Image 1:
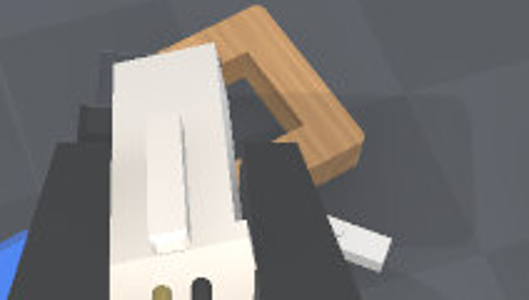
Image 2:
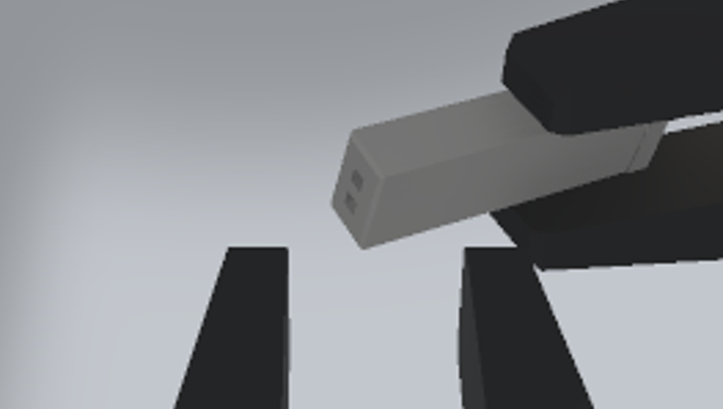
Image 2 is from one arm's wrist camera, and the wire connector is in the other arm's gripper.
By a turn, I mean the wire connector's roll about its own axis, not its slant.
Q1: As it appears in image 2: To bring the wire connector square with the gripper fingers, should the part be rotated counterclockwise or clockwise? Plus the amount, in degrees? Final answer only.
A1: 14° counterclockwise

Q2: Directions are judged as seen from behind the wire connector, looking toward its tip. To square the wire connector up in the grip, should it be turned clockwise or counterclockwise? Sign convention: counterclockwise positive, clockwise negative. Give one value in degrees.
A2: -14

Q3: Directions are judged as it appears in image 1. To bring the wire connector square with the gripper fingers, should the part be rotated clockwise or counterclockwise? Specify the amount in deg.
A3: 14° clockwise
